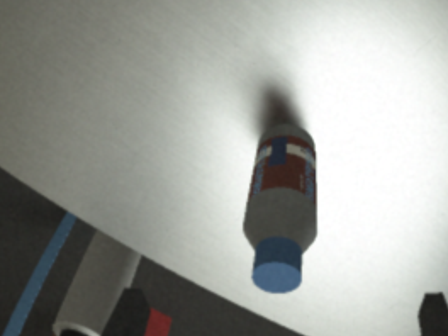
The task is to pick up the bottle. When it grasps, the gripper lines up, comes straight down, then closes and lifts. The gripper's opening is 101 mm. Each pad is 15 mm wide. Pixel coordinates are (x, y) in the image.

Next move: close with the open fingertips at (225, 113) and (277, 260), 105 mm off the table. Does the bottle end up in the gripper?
No.
